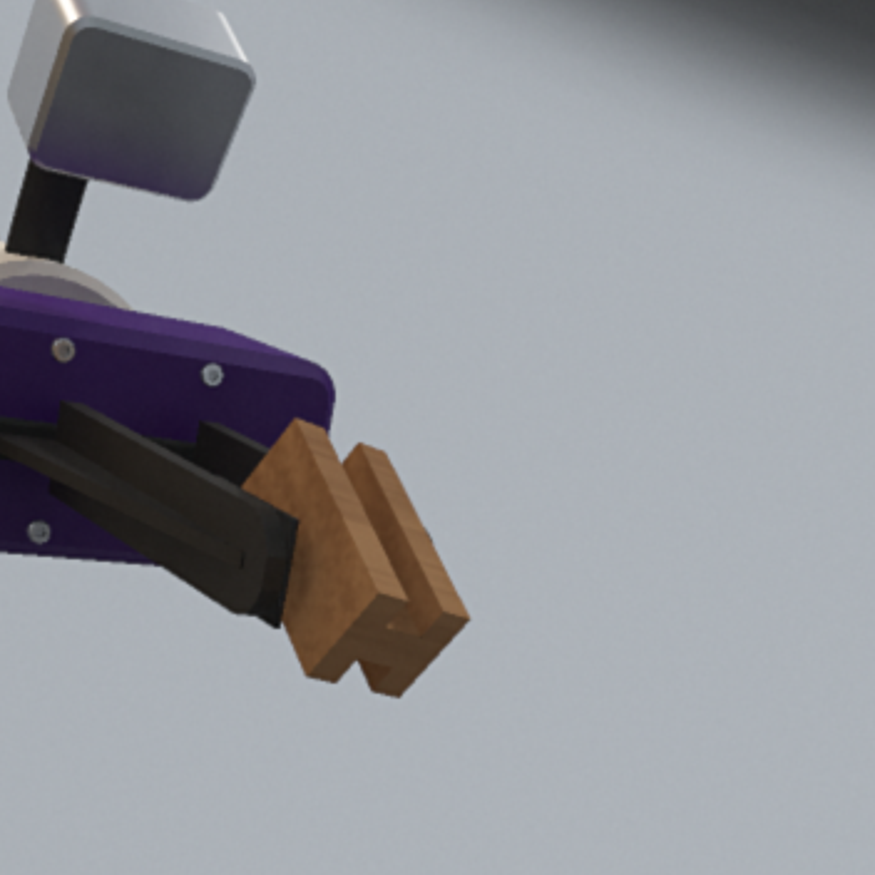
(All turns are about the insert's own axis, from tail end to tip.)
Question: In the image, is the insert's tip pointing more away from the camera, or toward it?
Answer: Toward

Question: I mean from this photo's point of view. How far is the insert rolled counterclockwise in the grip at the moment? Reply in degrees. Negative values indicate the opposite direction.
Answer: -13

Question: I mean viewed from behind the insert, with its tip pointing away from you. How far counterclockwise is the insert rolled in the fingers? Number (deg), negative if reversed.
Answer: +13

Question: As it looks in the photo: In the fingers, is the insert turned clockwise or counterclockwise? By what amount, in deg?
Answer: Clockwise, 13°
